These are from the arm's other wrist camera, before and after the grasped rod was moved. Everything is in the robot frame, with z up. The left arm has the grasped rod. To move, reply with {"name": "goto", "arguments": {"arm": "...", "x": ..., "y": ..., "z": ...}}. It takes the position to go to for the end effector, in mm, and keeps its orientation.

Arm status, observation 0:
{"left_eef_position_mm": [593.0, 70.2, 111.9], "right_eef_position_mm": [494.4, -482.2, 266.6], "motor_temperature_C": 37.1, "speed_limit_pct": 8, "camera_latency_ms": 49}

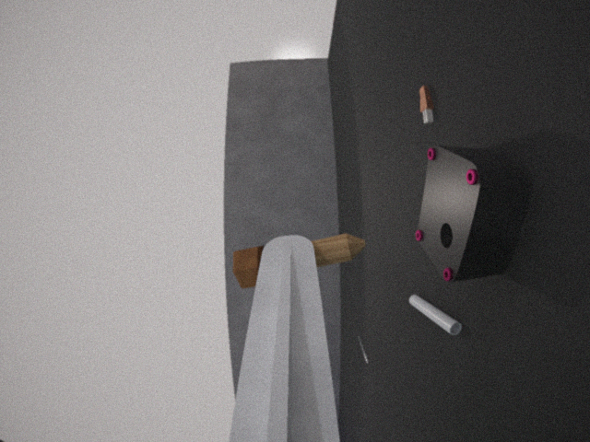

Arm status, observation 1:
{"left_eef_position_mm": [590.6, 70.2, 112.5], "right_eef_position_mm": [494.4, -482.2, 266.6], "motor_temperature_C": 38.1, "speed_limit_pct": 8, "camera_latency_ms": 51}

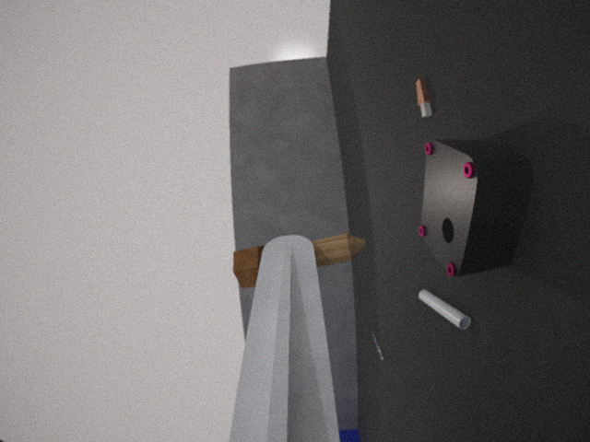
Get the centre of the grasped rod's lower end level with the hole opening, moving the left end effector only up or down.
{"name": "goto", "arguments": {"arm": "left", "x": 590.6, "y": 70.2, "z": 68.7}}
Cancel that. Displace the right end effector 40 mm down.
{"name": "goto", "arguments": {"arm": "right", "x": 494.4, "y": -482.2, "z": 226.6}}
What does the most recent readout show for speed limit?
8%
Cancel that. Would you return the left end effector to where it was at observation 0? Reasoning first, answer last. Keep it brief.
Now at [590.6, 70.2, 112.5]
Move by [2.4, 0.0, -0.6]
x: 590.6 + 2.4 = 593.0
y: 70.2 + 0.0 = 70.2
z: 112.5 - 0.6 = 111.9
Final answer: {"name": "goto", "arguments": {"arm": "left", "x": 593.0, "y": 70.2, "z": 111.9}}
